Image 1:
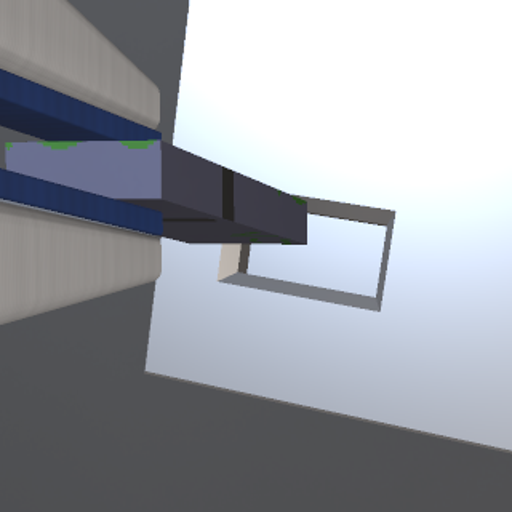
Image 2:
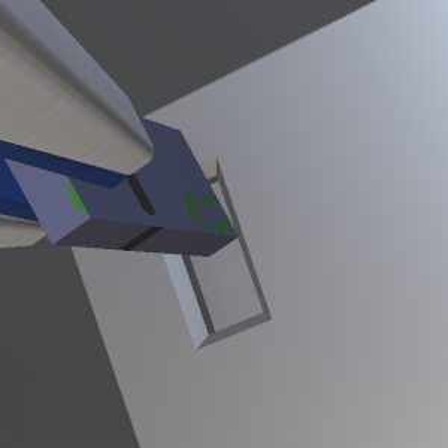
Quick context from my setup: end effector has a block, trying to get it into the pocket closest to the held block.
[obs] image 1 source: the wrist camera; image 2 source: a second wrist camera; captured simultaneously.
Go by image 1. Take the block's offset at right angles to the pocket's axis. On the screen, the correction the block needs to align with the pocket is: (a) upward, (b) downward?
(b) downward
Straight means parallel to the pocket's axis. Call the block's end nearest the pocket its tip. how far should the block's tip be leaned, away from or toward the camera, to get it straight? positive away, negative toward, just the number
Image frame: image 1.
-4°
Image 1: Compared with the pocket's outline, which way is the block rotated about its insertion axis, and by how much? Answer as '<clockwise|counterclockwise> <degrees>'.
counterclockwise 9
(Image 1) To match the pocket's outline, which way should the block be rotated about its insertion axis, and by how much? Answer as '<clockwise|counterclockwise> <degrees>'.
clockwise 9
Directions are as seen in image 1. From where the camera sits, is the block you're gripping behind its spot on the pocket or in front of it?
Behind
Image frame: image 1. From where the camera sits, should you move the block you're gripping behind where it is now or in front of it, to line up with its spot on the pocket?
In front
